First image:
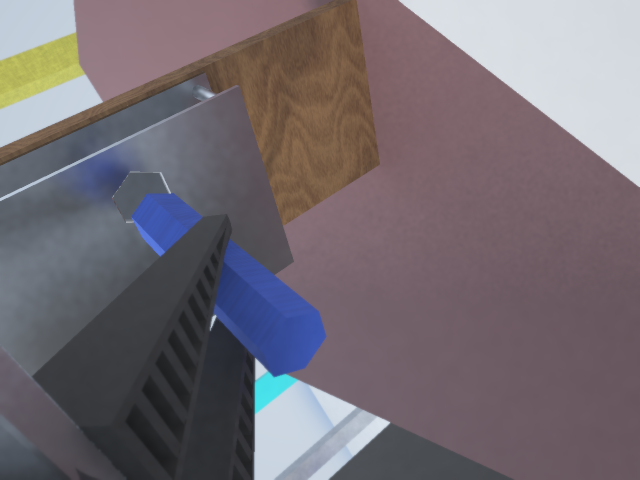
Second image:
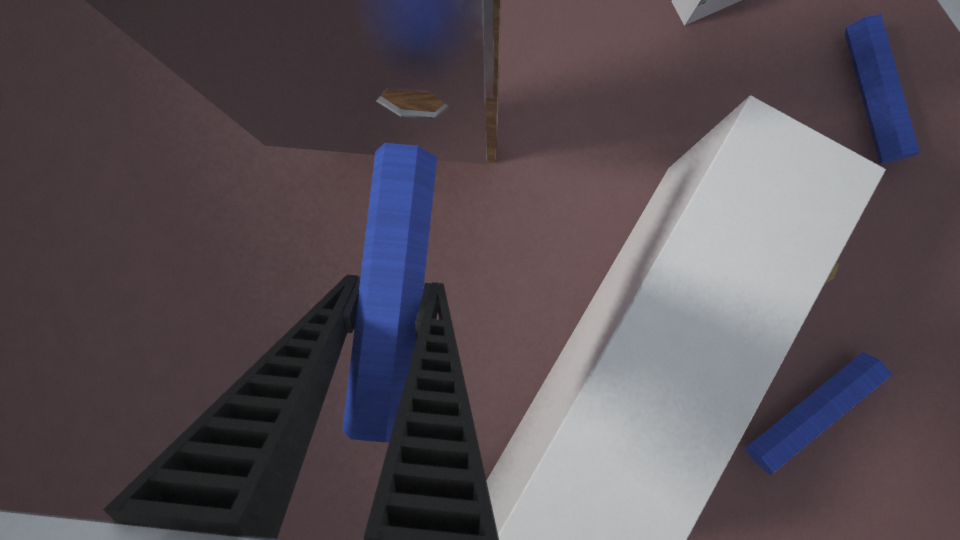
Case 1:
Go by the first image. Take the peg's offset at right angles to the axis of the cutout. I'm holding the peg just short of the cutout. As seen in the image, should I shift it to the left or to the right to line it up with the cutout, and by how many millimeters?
To the right, 1 mm
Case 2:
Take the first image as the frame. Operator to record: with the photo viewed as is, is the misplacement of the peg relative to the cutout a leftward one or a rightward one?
Leftward
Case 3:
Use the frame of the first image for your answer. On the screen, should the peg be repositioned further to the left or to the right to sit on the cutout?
It should be repositioned further to the right.
